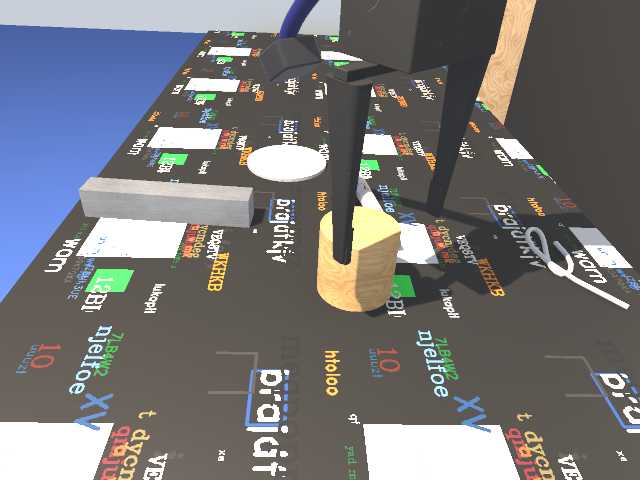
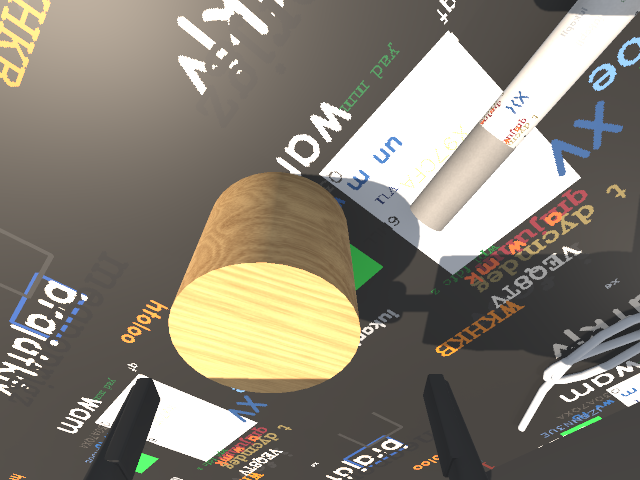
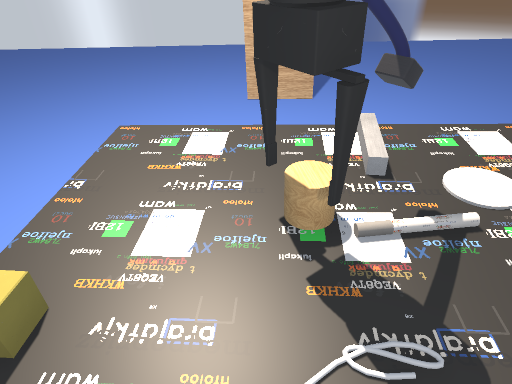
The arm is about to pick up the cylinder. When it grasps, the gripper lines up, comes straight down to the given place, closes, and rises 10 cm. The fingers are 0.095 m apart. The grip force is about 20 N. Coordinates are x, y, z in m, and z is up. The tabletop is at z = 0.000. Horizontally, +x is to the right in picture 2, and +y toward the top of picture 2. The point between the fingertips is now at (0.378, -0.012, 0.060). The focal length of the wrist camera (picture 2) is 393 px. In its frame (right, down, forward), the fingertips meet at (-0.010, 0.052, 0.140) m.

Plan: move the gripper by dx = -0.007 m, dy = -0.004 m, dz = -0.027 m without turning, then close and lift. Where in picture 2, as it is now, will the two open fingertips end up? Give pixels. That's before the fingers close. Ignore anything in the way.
(162, 337) and (390, 334)

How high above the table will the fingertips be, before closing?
0.033 m

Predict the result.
It slips out as the fingers close.

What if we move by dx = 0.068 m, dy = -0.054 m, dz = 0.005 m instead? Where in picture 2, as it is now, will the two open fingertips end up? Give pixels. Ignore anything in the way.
(344, 475) and (567, 471)

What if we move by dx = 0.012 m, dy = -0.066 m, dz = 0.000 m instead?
(219, 476) and (429, 472)

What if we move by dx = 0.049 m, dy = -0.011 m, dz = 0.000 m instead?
(296, 404) and (551, 400)

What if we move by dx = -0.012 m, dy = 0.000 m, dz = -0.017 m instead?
(139, 349) and (382, 346)

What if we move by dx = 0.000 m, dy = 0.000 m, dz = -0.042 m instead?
(188, 303) and (402, 300)

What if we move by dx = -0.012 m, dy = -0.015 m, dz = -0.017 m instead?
(150, 374) and (381, 371)

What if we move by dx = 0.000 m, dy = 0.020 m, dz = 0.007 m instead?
(134, 370) and (439, 366)

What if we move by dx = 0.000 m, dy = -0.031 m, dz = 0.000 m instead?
(175, 435) and (412, 431)
